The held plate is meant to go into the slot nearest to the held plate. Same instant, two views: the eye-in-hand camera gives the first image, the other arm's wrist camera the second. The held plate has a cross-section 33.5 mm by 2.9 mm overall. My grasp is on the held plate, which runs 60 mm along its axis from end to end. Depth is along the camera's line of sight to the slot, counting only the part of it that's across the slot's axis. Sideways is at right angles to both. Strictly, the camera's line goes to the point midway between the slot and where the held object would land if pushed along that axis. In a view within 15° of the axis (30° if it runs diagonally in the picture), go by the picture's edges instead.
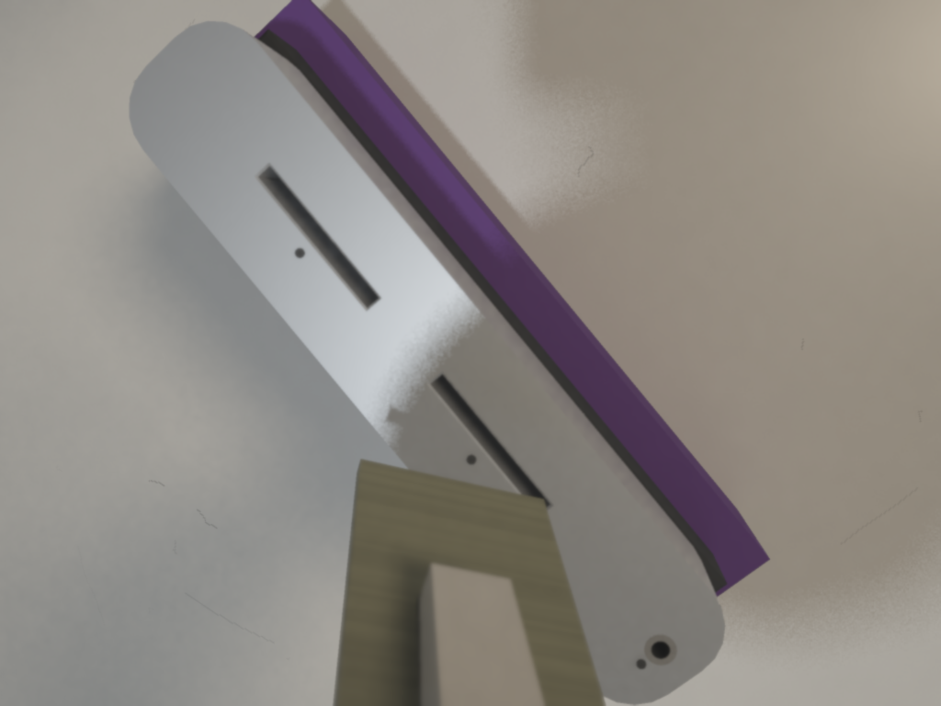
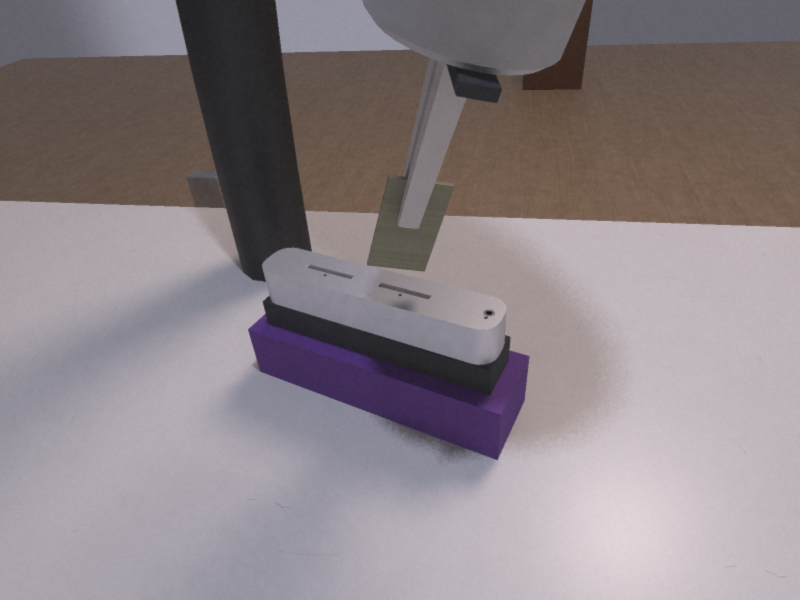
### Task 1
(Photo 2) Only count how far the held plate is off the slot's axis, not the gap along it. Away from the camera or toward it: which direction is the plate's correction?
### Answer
Away from the camera.
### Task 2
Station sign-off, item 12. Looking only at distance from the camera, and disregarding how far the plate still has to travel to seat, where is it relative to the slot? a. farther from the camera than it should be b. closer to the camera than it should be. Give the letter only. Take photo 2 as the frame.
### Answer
b
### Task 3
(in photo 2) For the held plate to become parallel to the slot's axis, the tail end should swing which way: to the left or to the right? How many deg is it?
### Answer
Left, 16°
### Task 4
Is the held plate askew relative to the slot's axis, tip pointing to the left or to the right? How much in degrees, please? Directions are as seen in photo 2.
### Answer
Left, 16°
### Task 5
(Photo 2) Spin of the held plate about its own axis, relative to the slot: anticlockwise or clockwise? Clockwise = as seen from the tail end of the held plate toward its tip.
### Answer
Anticlockwise
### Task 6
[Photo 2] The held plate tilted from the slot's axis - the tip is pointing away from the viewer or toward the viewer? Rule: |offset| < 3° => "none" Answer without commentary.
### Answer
Away
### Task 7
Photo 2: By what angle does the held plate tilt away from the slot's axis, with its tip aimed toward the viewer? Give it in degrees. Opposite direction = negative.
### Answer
-10
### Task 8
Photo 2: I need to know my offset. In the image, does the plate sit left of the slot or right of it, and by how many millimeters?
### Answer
Left of it, 3.6 mm
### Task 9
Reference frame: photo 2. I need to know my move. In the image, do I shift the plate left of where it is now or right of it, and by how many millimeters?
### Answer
Right of it, 3.6 mm
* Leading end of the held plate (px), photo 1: (451, 485)
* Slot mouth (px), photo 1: (490, 444)
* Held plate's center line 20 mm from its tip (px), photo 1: (459, 553)
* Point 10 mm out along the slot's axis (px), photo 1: (485, 457)
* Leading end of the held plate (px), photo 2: (396, 267)
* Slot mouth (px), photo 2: (403, 290)
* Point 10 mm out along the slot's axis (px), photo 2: (403, 277)
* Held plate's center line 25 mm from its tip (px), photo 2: (405, 233)
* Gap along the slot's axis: 20.1 mm
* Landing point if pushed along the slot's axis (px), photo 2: (398, 295)
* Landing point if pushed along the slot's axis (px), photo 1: (466, 457)
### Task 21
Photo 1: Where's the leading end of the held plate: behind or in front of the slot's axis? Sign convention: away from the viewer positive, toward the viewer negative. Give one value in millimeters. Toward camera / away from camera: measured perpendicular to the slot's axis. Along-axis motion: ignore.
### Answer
+4.6
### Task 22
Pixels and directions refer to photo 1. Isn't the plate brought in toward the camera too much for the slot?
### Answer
No
